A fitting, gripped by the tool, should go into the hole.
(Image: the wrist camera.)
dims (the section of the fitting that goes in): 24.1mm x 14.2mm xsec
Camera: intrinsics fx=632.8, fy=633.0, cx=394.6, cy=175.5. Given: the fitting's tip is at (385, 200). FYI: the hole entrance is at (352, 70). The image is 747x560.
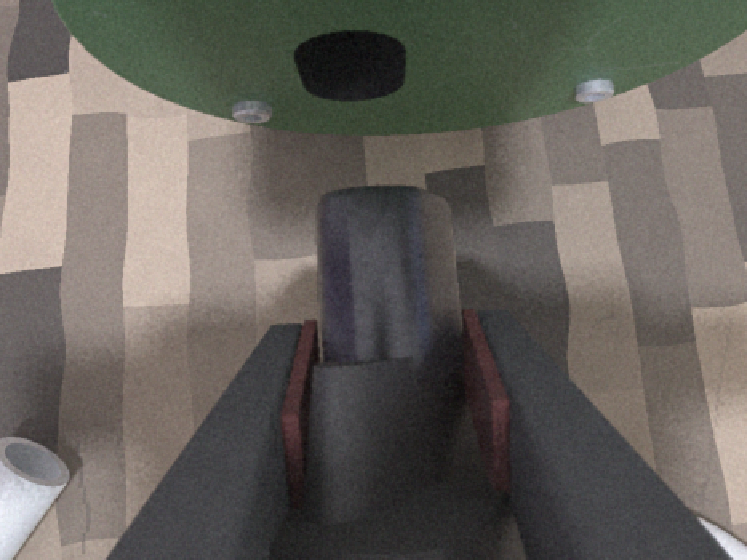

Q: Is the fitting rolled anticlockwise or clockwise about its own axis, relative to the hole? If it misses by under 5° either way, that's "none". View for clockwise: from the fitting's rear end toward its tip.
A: Anticlockwise
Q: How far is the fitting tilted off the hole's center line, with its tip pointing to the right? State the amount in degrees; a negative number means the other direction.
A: -1
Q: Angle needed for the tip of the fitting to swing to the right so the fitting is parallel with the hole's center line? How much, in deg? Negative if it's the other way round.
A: 1
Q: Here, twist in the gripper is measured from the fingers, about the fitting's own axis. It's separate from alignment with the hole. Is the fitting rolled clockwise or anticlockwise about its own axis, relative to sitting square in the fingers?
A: Anticlockwise
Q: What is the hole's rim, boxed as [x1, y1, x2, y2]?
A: [293, 30, 406, 101]
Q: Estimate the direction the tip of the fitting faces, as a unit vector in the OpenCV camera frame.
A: [-0.08, -0.97, 0.21]
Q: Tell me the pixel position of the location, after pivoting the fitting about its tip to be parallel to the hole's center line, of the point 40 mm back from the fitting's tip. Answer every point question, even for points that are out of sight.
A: (406, 532)
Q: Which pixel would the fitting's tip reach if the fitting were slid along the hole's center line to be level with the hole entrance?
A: (376, 70)
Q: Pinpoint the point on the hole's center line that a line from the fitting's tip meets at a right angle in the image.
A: (359, 201)
